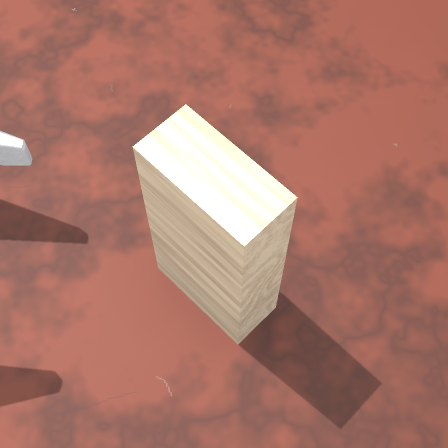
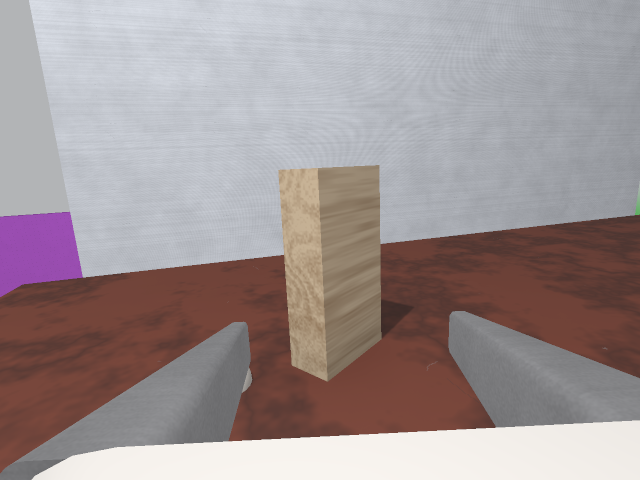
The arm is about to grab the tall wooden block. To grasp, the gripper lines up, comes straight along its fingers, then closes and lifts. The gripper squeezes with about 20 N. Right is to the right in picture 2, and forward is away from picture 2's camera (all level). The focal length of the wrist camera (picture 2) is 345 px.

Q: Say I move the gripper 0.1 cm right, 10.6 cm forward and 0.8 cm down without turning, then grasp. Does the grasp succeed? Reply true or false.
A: true
